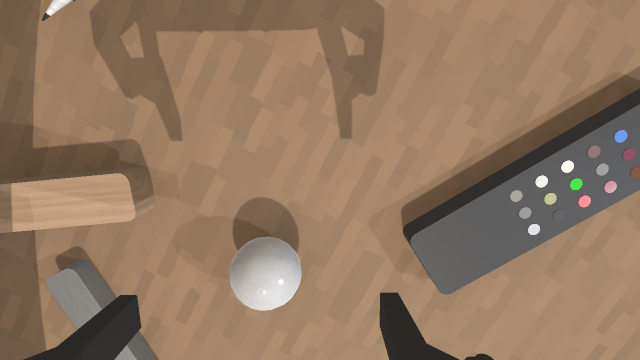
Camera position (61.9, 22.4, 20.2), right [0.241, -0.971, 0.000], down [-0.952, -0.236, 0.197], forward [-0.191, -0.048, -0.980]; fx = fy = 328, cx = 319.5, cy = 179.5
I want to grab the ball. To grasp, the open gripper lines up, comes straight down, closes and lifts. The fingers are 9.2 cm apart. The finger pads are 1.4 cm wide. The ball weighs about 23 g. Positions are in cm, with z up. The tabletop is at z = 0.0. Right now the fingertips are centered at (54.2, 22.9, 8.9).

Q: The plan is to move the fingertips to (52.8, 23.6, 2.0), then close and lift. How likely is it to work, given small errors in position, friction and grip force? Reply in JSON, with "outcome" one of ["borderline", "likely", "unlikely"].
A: {"outcome": "likely"}

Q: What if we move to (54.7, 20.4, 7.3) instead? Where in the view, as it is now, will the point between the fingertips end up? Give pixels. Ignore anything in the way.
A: (324, 291)

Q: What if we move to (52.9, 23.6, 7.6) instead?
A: (242, 315)

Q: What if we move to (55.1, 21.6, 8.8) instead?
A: (298, 295)

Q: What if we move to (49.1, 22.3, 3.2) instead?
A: (269, 332)
